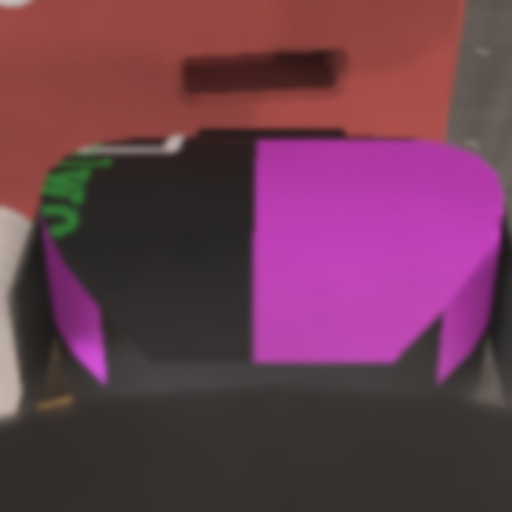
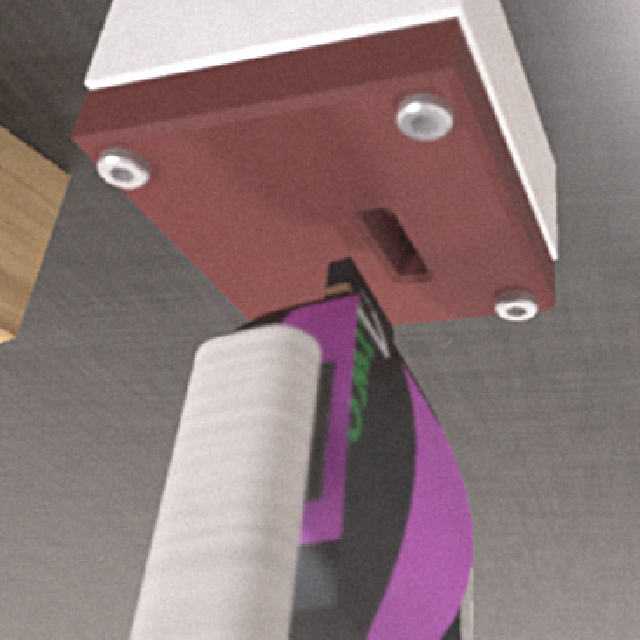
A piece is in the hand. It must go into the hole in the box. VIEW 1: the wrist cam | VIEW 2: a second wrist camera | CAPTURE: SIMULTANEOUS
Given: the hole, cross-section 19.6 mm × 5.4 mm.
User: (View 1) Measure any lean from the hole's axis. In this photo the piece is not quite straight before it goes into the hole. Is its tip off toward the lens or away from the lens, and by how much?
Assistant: Away from the lens, 9°
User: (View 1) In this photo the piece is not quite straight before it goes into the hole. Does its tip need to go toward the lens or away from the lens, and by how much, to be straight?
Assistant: Toward the lens, 9°
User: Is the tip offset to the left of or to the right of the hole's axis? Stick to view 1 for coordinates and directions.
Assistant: left
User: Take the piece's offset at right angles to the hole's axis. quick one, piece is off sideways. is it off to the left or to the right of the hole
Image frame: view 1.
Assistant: to the left
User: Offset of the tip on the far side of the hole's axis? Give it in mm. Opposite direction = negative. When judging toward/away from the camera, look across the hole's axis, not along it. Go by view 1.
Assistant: 4.2
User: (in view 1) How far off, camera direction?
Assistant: 4.2 mm too far from the camera.
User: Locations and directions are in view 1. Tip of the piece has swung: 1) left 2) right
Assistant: 2
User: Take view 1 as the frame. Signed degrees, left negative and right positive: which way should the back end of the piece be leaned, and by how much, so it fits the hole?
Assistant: +8°
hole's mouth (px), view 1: [262, 76]
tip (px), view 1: [271, 140]
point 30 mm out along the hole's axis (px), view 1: [310, 214]
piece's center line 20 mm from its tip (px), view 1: [271, 221]
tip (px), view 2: [362, 295]
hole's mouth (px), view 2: [394, 248]
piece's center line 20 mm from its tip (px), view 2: [353, 407]
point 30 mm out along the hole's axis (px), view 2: [377, 434]
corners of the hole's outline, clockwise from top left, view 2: [354, 215], [389, 210], [430, 278], [398, 281]
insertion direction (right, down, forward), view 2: [0.06, -0.82, 0.56]
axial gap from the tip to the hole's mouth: 7.8 mm
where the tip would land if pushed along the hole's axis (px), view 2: [367, 251]
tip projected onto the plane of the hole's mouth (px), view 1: [261, 107]
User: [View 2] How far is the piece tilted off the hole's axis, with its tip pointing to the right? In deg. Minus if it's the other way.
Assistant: -1
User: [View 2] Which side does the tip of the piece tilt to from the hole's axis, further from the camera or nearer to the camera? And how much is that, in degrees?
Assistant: 12° further
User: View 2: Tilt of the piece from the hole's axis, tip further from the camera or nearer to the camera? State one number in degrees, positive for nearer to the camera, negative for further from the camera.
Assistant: -12
